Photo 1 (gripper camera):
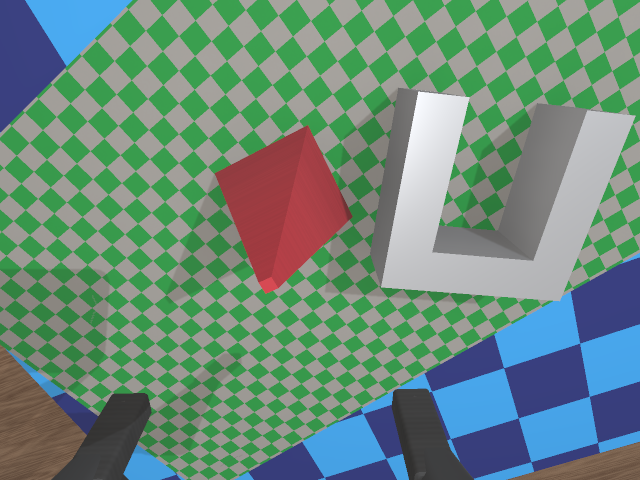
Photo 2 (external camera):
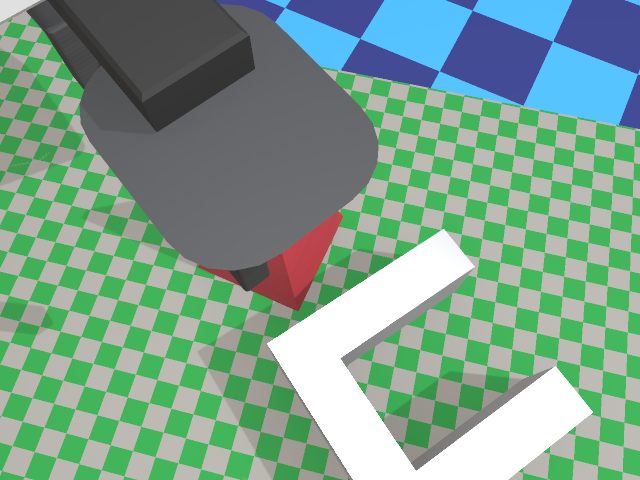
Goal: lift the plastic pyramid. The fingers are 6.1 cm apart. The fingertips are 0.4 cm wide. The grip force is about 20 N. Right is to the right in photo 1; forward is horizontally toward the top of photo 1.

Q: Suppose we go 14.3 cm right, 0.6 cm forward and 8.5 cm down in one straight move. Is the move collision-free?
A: No.
